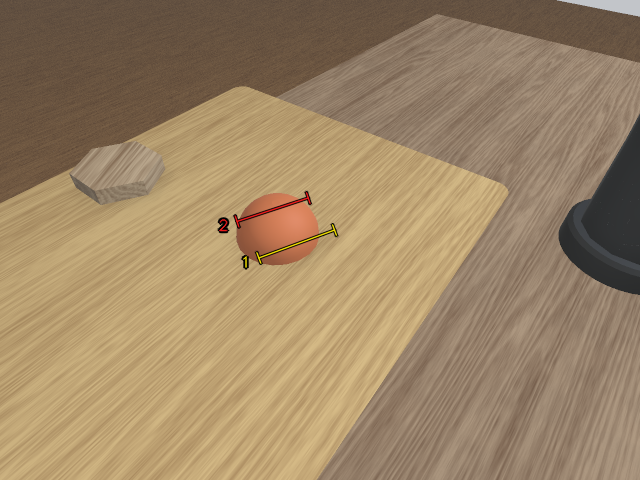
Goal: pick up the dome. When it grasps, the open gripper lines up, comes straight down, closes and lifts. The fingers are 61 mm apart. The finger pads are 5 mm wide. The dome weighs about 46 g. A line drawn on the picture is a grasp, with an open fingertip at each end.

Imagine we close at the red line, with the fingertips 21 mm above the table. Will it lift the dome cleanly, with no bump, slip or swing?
No.
